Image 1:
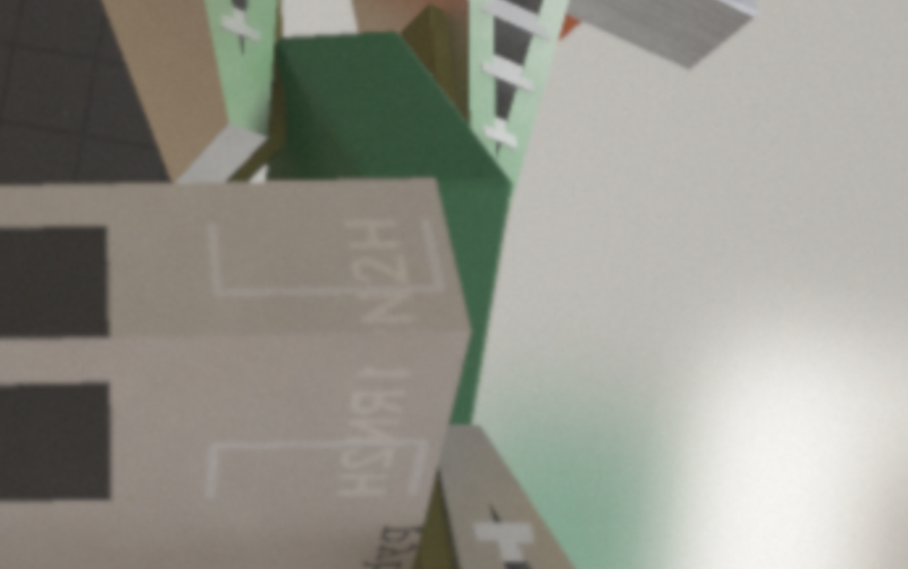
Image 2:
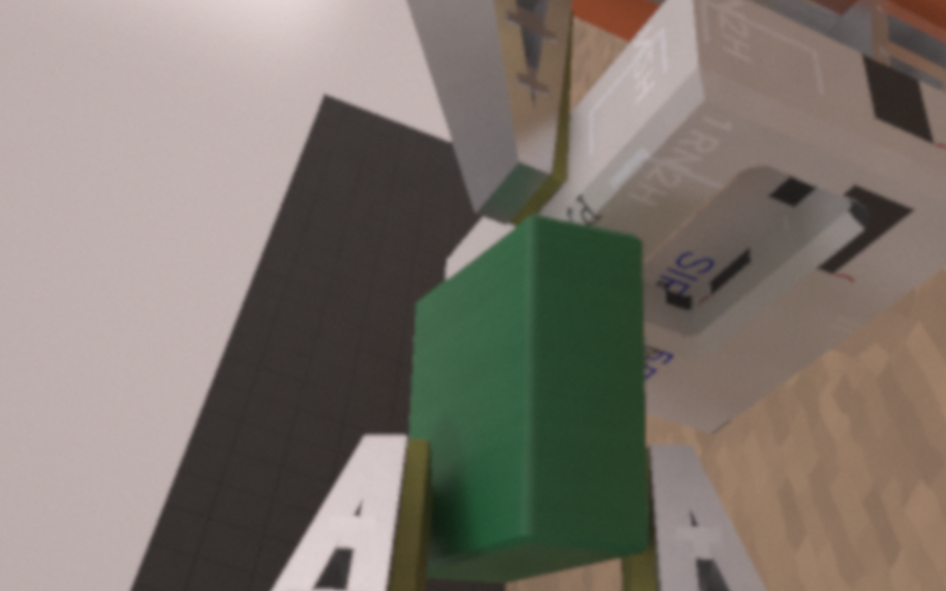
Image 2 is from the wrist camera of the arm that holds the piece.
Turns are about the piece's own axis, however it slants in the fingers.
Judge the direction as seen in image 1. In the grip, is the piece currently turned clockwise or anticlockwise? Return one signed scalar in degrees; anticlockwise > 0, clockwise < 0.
25.7
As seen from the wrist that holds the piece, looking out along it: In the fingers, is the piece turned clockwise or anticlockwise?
clockwise
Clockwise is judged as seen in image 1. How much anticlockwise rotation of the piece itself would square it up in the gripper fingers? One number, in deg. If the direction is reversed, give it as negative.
-25.7
